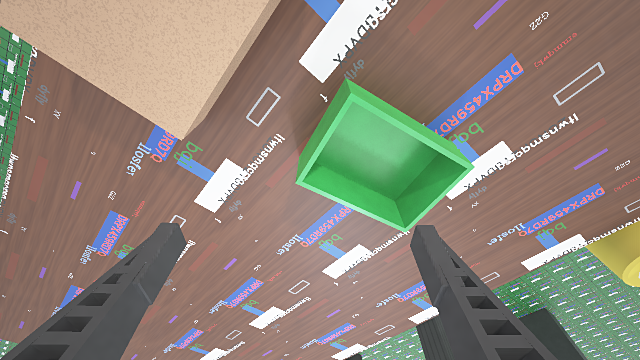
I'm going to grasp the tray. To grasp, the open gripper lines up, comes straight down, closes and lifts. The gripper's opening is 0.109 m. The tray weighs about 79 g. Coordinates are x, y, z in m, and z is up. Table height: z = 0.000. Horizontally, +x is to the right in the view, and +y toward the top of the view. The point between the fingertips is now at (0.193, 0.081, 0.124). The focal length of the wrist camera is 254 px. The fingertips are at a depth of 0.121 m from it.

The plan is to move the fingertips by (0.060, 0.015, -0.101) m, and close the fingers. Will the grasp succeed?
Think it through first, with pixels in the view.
Open fingertips: (313, 123) and (454, 125)
Their height above the table: 0.023 m
Way in: clear.
The fingers overlap it by 0.020 m from their tips.
They meet a corner or a slope.
That's too steep for friction to hold.
Answer: No

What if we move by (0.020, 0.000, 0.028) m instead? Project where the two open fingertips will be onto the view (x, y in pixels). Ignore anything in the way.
(202, 287) and (486, 290)

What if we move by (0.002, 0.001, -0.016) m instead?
(199, 209) and (406, 211)
